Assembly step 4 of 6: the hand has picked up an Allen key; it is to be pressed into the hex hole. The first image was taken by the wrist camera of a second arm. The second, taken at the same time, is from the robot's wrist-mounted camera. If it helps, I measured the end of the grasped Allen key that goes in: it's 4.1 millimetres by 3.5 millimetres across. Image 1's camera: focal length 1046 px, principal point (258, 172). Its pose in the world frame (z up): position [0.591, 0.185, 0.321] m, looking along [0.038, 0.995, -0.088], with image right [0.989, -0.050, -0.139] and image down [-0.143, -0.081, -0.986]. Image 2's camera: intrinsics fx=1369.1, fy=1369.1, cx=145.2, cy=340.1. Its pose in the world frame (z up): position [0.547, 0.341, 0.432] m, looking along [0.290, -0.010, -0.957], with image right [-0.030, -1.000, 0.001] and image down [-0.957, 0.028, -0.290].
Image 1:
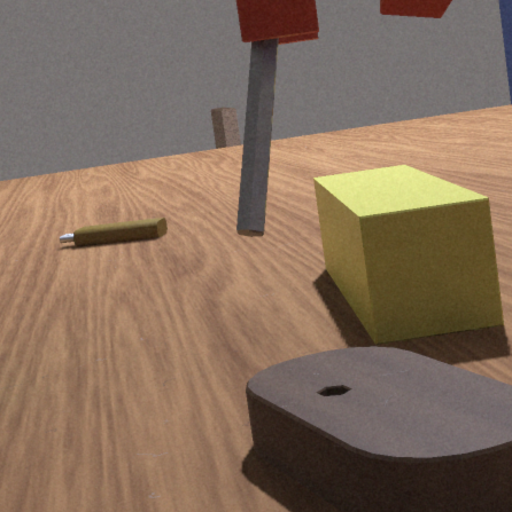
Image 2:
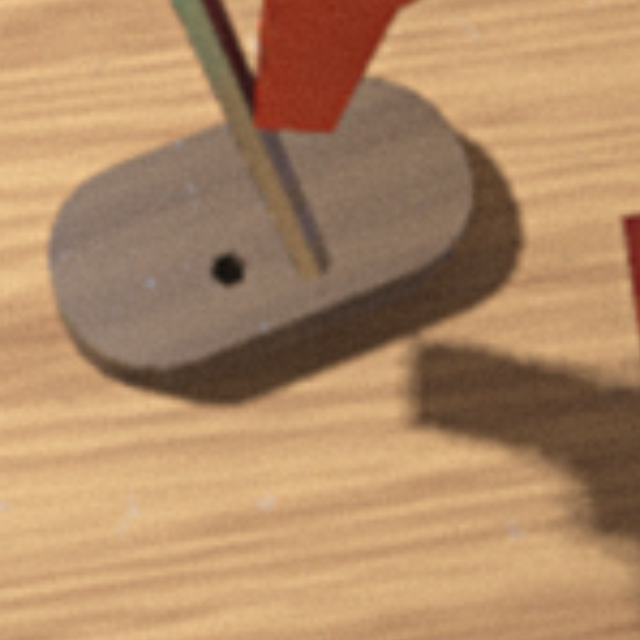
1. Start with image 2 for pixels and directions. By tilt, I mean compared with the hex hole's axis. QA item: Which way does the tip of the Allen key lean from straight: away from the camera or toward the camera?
The tip leans 7° toward the camera.

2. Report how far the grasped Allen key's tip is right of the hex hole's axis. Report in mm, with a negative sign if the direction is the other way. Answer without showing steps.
9

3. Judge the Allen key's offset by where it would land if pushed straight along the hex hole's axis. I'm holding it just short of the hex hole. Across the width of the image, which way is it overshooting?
To the right.

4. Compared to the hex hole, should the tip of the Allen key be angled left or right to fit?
Left.

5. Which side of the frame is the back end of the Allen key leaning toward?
Left

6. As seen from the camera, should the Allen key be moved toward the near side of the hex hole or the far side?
far
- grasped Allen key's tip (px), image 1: (250, 234)
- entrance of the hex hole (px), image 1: (334, 390)
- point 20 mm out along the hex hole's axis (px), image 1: (314, 252)
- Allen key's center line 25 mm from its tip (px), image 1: (263, 57)
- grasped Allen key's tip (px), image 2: (313, 265)
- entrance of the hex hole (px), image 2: (229, 269)
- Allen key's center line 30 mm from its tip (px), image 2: (231, 80)
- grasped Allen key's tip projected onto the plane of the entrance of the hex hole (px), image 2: (288, 337)
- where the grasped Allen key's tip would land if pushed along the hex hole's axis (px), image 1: (275, 414)
